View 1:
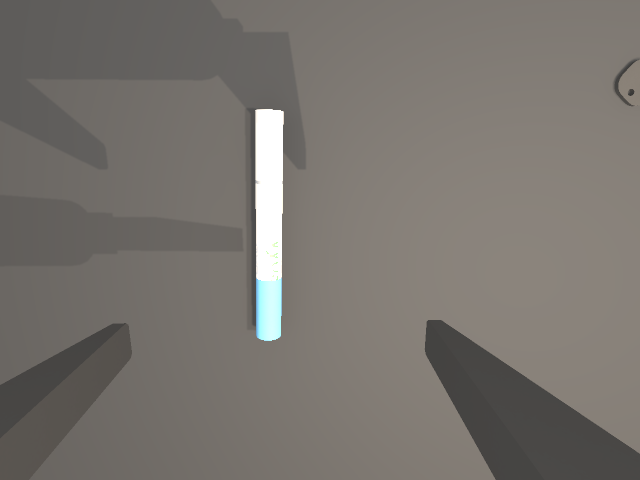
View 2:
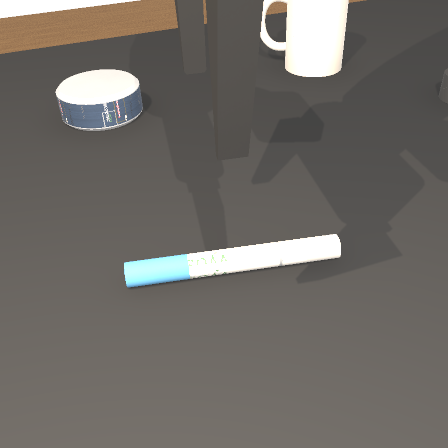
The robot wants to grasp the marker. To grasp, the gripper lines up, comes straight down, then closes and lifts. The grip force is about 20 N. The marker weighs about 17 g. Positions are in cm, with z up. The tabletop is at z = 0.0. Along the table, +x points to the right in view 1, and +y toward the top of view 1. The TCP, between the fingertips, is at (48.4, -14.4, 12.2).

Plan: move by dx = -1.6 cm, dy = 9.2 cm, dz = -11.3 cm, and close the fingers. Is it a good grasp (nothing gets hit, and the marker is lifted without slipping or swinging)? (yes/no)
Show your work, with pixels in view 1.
Open fingertips: (175, 91) and (348, 92)
Their height above the table: 0.9 cm
Way in: clear.
Between the pads: nothing. They close 0.4 cm to the side of it.
Answer: no
